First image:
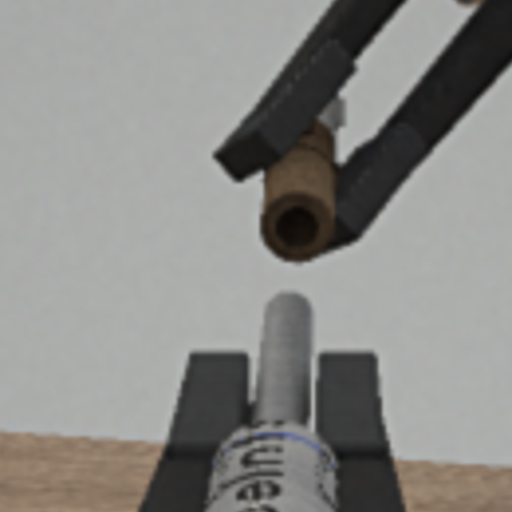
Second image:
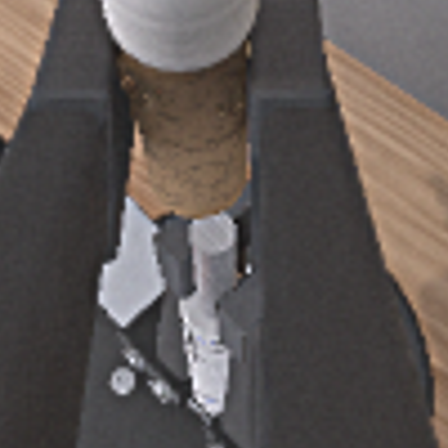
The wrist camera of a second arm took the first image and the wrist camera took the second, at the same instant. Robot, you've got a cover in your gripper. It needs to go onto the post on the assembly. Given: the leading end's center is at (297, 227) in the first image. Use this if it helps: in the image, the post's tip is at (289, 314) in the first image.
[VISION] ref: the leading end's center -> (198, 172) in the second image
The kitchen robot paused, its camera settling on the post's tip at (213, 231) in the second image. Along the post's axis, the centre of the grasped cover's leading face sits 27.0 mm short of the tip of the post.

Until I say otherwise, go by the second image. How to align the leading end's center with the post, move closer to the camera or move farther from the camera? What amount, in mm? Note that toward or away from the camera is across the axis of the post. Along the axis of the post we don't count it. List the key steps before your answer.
The second image: leading end at (198, 172), post at (213, 231)
The first image: leading end at (297, 227), post at (289, 314)
Let g be the gap along the axis, d the offset away from the second image's camera, and s the offset to the right in the second image
s ≈ -1.1 mm
In the second image it looks 6.1 mm out along the axis: 0.27 g + 0.96 d + 0.01 s = 6.1
In the first image it looks 11.3 mm out along the axis: 0.36 g - 0.64 d - 0.68 s = 11.3
Solving: g = 27.1 mm, d = -1.3 mm
Answer: 1.3 mm farther

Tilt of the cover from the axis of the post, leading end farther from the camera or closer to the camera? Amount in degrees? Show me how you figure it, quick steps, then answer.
If it were straight, the cover would be seen about 18° from end-on
It's seen about 18° from end-on
Its tail end leans 18 - 18 = 0°
Answer: 0°
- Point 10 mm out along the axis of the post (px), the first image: (291, 283)
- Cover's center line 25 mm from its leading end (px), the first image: (300, 177)
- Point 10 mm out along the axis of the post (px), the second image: (211, 207)
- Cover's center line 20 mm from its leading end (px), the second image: (191, 101)
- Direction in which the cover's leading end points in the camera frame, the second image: [-0.03, 0.40, 0.92]
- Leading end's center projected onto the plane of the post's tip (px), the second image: (204, 242)
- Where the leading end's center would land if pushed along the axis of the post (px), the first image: (291, 300)

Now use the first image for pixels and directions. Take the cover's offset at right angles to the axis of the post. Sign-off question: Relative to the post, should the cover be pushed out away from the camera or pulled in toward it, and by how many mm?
Out away from the camera, 1.7 mm
